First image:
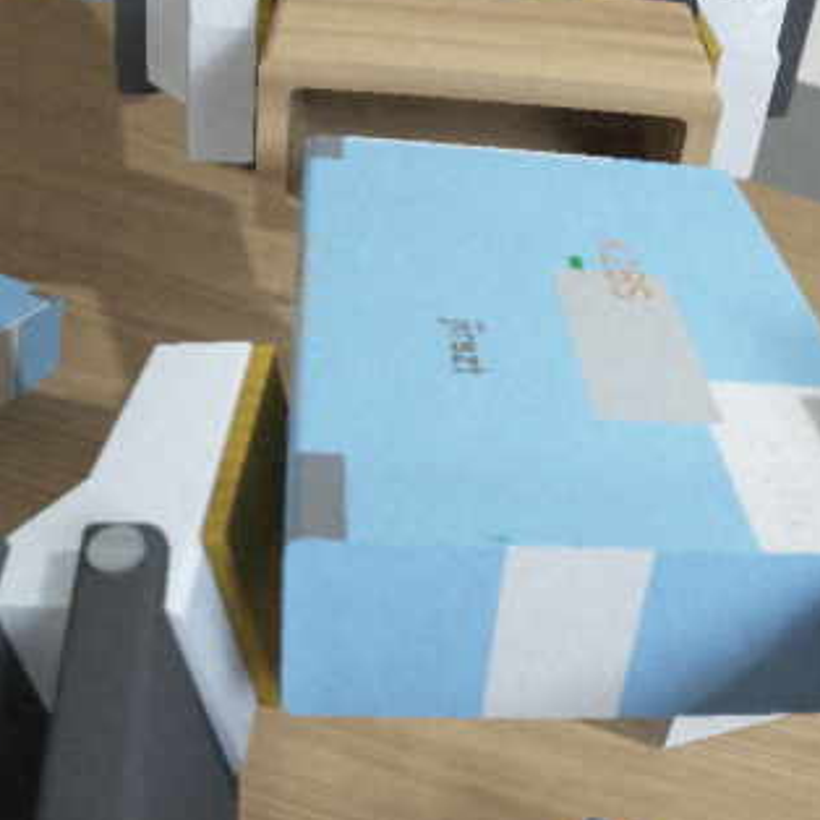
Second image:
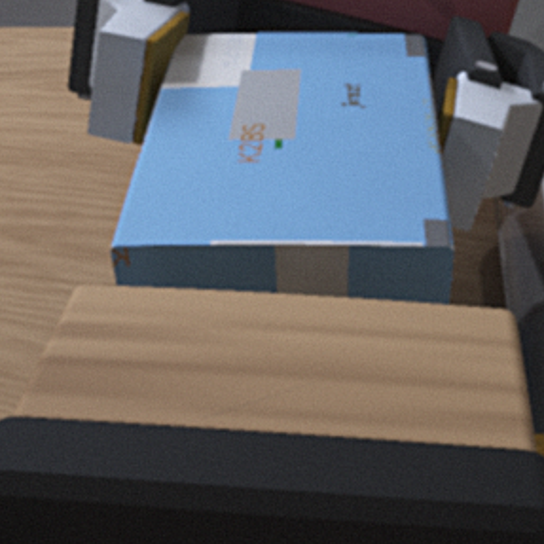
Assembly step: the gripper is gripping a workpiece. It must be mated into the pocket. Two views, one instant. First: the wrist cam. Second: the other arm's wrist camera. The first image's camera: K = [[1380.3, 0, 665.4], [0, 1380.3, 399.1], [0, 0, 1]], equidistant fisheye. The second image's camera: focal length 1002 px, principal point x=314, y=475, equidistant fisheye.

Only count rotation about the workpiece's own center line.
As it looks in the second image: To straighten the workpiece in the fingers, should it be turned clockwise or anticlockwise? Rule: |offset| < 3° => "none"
clockwise
